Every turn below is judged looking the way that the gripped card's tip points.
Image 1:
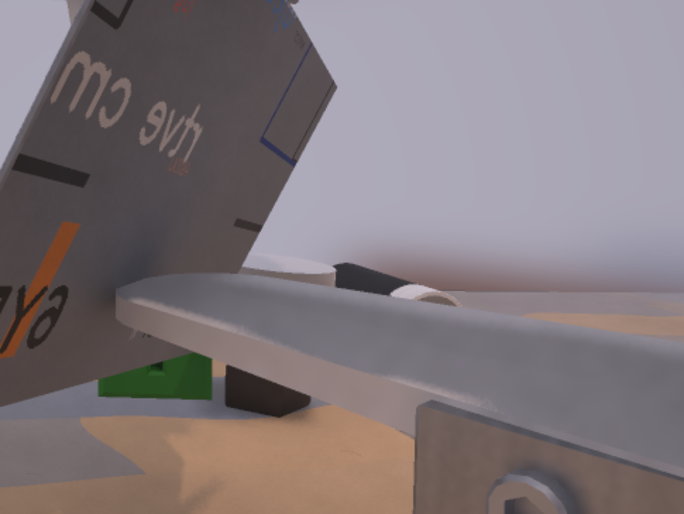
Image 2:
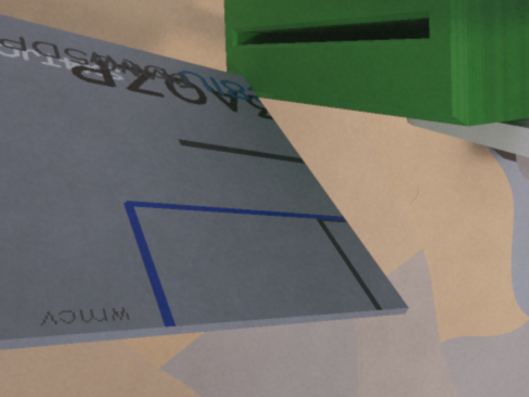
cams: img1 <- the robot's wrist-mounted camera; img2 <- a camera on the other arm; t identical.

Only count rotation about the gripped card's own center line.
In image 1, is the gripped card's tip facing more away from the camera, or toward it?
Away
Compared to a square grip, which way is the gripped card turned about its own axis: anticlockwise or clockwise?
Clockwise
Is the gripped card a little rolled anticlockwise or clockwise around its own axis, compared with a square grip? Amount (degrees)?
Clockwise, 26 deg
